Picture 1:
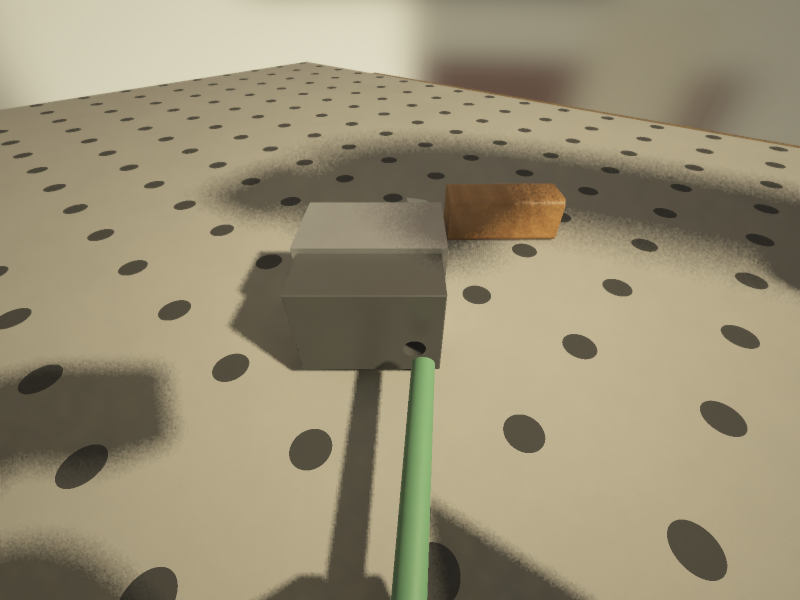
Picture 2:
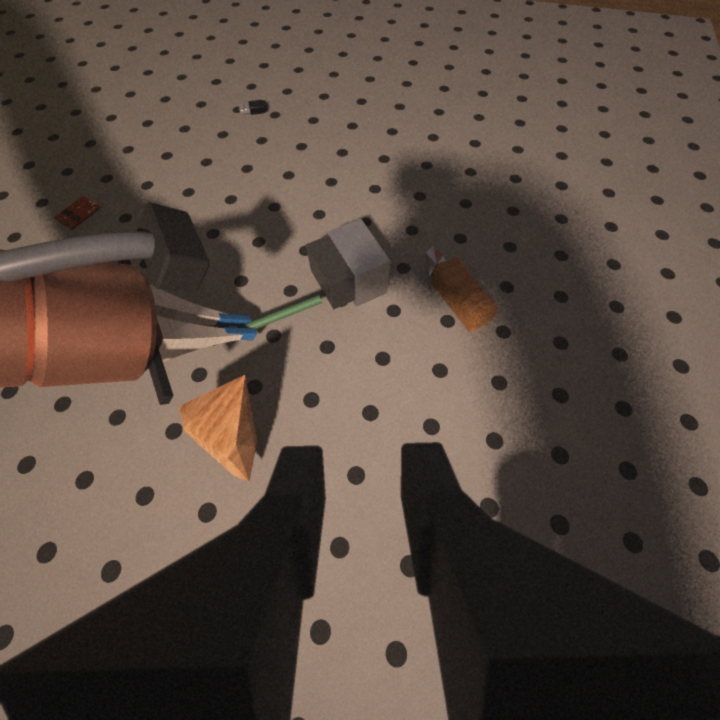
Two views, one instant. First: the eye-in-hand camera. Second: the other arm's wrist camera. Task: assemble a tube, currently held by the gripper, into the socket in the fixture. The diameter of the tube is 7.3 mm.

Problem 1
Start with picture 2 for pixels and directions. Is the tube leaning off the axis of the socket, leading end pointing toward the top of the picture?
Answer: No

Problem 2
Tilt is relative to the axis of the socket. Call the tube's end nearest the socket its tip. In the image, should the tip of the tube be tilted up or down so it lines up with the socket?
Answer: up

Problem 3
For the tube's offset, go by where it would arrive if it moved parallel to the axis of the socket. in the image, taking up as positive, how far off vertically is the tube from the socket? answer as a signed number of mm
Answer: -1 mm

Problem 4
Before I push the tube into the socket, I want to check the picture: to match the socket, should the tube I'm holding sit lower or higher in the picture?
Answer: higher

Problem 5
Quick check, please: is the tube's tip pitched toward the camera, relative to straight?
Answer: Yes

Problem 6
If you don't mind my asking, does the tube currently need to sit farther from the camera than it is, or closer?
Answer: farther

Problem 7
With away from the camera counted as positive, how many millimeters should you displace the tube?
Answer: 3 mm
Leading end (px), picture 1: (423, 363)
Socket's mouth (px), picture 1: (414, 348)
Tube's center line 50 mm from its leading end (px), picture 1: (411, 561)
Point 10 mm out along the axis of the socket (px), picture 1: (415, 373)
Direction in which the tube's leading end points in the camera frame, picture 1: [0.08, -0.72, 0.69]
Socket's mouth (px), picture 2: (327, 294)
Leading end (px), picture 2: (320, 298)
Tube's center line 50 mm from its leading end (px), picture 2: (265, 320)
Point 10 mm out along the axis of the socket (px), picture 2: (317, 299)
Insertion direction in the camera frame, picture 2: [0.89, -0.42, 0.18]
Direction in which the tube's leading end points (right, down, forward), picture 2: [0.92, -0.38, 0.09]
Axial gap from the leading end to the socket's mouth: 8 mm
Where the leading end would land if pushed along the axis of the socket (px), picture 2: (328, 295)
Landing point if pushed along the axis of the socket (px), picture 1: (422, 344)

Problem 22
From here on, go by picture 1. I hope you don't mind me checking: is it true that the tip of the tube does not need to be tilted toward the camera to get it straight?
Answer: Yes

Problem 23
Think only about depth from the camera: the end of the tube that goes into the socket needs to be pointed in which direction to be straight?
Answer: Away from the camera
